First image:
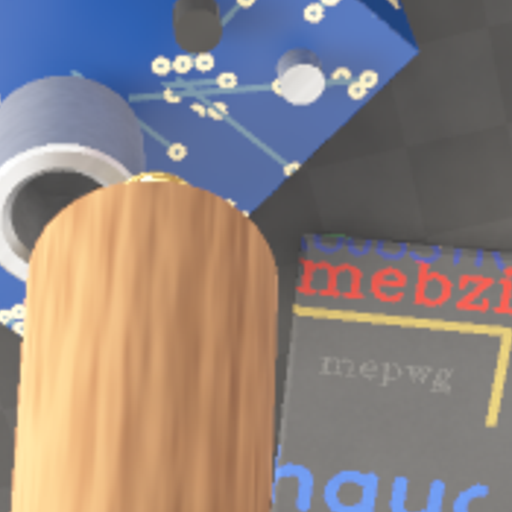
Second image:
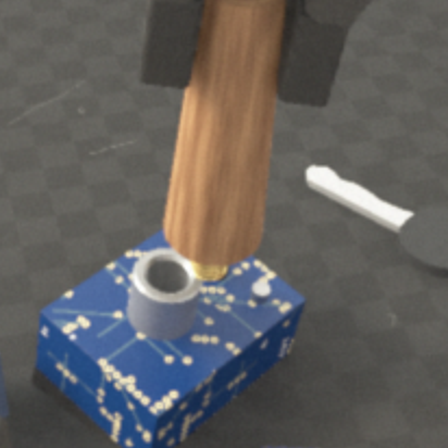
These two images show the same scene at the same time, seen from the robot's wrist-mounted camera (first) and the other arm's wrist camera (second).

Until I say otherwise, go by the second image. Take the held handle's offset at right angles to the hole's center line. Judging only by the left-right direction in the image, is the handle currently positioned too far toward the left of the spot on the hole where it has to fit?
No
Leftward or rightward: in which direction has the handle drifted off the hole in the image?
Rightward
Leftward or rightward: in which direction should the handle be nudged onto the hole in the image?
Leftward
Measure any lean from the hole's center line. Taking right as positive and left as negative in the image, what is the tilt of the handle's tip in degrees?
3°
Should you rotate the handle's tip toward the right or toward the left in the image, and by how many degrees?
Toward the left, 3°
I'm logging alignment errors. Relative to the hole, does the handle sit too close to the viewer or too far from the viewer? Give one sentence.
It sits too far from the viewer.
